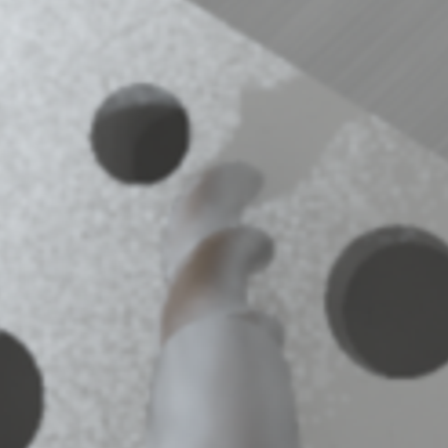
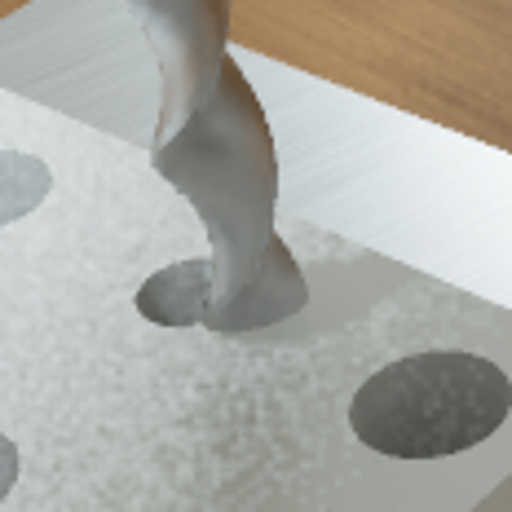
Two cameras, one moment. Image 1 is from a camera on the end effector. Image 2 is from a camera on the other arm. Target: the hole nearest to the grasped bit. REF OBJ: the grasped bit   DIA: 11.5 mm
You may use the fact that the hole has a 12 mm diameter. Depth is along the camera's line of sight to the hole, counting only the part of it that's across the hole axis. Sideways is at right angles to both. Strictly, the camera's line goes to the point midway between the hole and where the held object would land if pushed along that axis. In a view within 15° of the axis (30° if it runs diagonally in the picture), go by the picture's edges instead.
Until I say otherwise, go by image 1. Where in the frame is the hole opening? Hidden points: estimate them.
(140, 134)
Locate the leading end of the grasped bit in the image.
(217, 195)
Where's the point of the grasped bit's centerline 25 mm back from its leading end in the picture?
(218, 252)
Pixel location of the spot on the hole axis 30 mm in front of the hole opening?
(94, 100)
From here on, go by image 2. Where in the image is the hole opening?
(191, 291)
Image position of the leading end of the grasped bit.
(255, 308)
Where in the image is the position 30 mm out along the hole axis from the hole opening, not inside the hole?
(121, 61)
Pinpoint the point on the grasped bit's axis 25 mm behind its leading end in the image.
(217, 171)
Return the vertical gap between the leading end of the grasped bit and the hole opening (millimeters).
4 mm
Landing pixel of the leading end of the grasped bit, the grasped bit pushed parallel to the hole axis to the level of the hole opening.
(262, 334)
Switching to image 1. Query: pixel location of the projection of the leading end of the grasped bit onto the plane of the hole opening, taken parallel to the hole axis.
(221, 198)
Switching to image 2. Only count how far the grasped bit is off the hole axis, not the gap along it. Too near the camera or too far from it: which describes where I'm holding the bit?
Too near the camera.
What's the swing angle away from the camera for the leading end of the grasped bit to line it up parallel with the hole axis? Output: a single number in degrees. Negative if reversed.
-19
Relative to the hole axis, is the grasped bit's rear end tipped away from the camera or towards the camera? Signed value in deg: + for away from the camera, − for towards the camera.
-19
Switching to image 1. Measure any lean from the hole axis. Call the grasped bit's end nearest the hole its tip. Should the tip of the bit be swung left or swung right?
It should be swung right.
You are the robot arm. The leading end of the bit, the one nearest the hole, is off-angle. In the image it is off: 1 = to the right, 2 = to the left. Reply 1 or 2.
2
